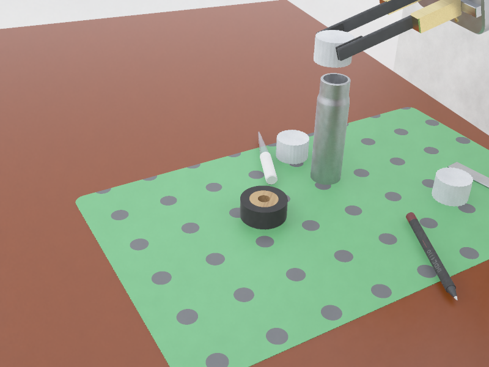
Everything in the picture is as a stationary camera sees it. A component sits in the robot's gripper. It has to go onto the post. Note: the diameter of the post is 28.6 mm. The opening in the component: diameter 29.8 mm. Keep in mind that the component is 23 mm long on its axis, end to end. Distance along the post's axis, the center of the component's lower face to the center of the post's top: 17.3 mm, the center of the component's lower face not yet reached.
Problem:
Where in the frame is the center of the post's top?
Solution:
(335, 78)
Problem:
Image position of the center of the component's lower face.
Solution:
(332, 60)
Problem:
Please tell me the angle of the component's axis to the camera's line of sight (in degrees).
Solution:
69
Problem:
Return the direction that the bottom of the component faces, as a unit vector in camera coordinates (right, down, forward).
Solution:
[-0.01, 0.84, 0.55]
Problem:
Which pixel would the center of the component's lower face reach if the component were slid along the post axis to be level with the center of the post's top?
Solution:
(330, 77)
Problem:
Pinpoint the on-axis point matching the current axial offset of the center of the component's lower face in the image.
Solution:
(337, 61)
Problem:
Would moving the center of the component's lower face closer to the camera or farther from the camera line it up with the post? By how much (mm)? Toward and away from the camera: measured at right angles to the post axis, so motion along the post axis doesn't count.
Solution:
Can't tell exactly from this view: somewhere between 10 mm closer and 1 mm farther. I'd look again from closer, or from another side.
